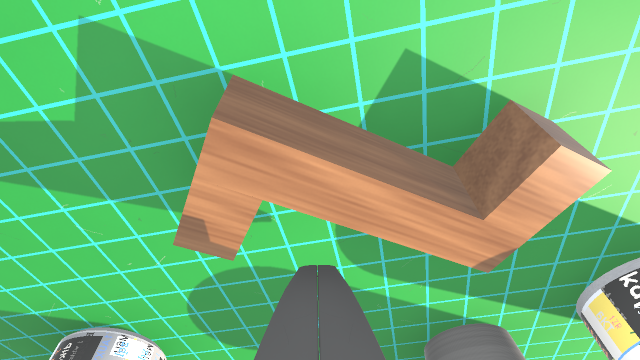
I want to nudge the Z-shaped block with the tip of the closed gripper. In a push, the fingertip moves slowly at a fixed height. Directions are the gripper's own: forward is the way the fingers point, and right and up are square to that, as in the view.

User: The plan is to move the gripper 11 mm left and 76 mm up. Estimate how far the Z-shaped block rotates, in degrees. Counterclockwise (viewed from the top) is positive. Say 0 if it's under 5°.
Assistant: -27

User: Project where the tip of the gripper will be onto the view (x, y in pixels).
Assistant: [276, 104]

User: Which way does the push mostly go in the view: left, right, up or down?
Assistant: up

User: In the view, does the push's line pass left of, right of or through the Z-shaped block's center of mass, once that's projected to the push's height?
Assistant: Left of it
